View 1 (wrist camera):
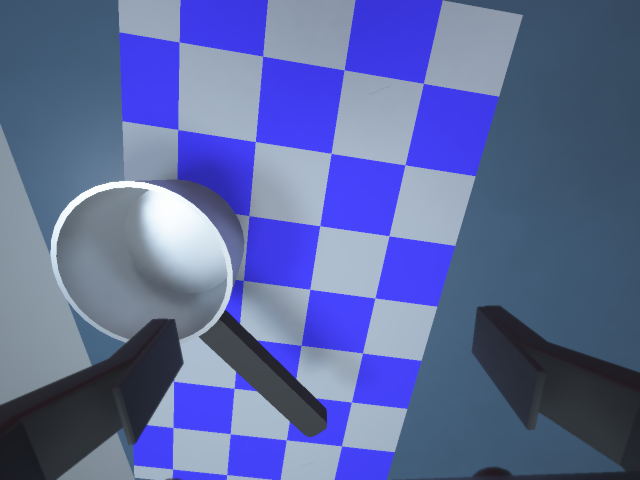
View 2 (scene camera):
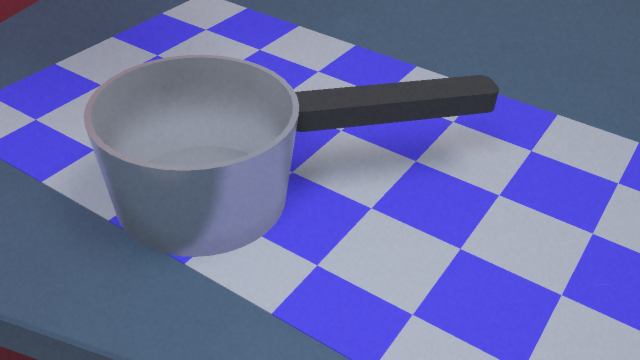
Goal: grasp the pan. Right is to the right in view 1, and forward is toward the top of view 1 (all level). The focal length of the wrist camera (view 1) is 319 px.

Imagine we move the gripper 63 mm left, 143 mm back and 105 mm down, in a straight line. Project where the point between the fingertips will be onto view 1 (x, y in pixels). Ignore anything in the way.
(234, 420)

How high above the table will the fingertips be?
78 mm

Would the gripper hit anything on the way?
No
